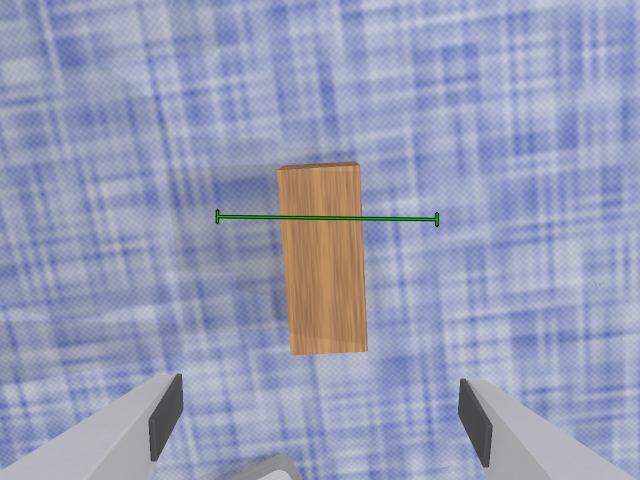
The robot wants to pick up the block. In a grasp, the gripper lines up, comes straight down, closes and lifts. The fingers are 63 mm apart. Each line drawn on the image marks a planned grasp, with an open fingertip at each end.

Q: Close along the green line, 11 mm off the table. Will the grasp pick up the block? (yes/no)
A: yes
